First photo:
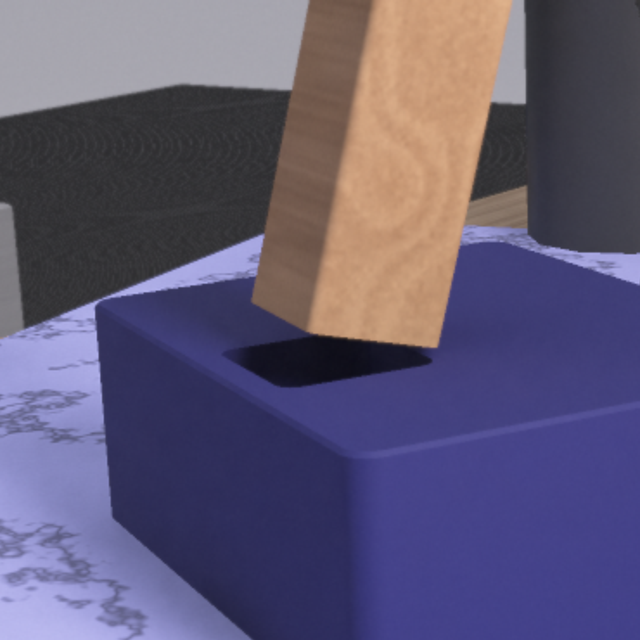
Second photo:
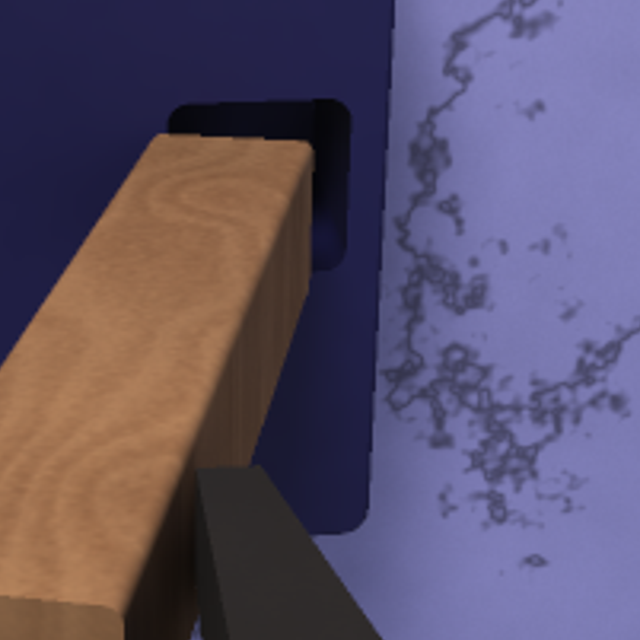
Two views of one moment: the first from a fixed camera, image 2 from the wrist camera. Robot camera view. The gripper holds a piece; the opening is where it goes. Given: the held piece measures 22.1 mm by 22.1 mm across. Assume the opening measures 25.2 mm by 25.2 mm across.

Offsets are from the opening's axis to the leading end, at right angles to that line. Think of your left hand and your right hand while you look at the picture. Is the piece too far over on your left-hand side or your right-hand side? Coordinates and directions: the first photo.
It's too far over on the right-hand side.
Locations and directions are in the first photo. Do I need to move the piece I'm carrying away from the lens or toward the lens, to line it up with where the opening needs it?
I need to move it toward the lens.
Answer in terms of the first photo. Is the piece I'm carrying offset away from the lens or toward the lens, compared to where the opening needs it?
It's offset away from the lens.
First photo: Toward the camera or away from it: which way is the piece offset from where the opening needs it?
Away
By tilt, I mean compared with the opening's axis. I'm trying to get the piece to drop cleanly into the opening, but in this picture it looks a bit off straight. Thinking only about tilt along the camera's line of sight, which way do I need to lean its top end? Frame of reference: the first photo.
Toward the camera
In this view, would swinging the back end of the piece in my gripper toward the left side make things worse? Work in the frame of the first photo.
No
